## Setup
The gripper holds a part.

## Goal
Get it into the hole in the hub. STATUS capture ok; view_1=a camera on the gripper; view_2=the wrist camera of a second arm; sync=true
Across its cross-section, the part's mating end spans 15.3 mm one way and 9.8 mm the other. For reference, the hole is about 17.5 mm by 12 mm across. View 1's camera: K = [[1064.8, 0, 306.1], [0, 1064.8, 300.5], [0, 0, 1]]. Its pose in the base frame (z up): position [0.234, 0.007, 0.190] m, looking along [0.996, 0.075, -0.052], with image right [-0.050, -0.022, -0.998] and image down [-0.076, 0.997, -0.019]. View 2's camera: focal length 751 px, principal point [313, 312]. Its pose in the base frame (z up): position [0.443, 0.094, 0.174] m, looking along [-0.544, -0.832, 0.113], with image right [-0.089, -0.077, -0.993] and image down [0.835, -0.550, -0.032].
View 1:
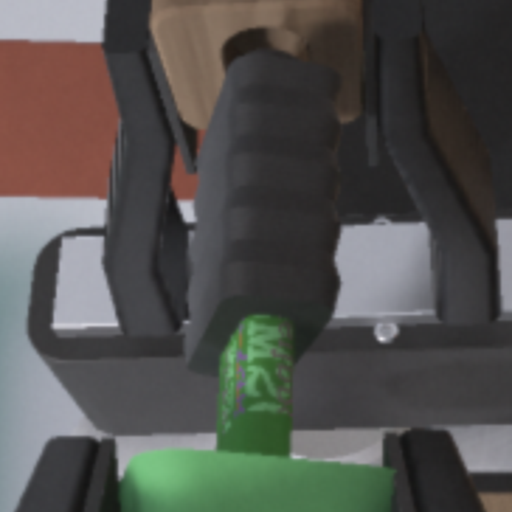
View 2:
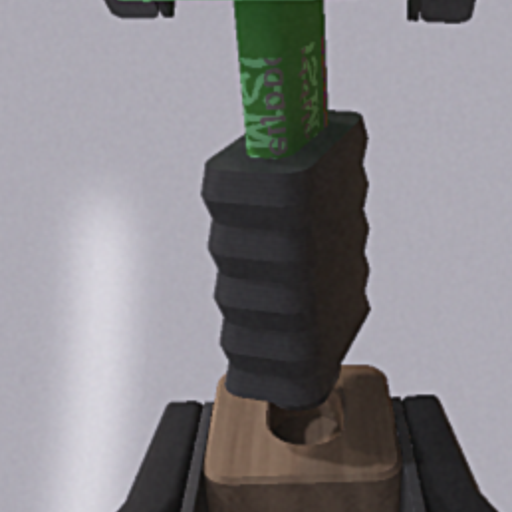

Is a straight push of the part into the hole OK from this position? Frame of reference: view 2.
Not yet. Turn the part 19.7 degrees counterclockwise, as seen from its rear end. Shift the part 1.9 mm toward the camera. Then slide it straight in.
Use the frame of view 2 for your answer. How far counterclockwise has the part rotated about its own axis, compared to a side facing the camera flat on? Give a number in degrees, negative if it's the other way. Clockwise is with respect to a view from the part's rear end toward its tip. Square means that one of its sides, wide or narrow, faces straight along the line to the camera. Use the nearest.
-21.4
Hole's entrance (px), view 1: [268, 67]
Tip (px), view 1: [266, 79]
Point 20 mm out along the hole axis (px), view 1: [267, 187]
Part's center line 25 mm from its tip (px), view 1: [259, 237]
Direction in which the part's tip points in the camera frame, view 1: [0.02, -0.92, 0.39]
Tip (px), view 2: [305, 384]
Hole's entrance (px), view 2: [306, 408]
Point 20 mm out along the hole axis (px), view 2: [303, 297]
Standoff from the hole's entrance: 3.5 mm
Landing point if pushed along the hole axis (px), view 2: [306, 401]
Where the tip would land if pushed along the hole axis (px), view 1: [266, 59]
